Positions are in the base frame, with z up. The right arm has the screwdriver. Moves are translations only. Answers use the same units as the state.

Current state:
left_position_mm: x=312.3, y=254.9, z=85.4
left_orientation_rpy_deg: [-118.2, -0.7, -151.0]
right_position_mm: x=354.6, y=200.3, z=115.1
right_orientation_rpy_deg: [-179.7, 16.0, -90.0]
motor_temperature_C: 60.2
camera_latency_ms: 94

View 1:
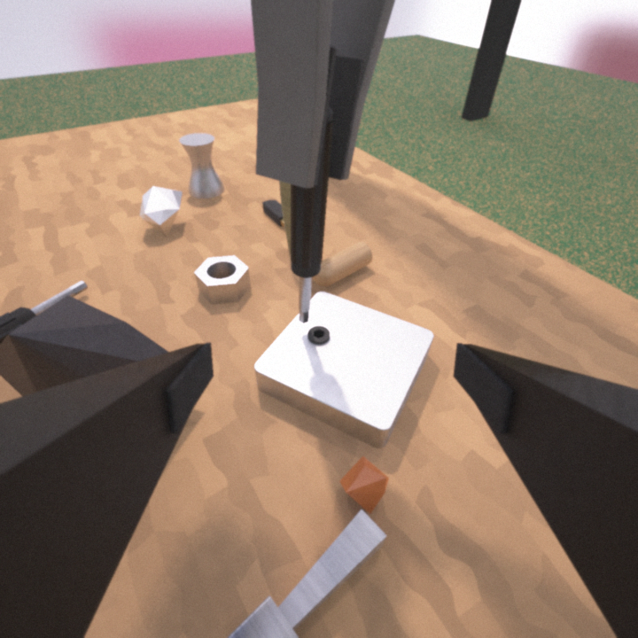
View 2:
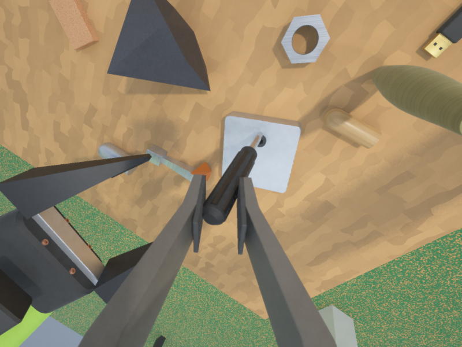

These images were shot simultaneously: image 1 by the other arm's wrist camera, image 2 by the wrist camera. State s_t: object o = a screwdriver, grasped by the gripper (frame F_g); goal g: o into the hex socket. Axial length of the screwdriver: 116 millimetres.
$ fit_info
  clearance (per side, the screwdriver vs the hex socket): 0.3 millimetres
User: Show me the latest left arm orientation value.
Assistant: [-118.2, -0.7, -151.0]
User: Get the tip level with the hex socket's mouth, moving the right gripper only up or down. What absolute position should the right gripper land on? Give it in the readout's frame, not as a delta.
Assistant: x=354.6, y=200.3, z=109.2
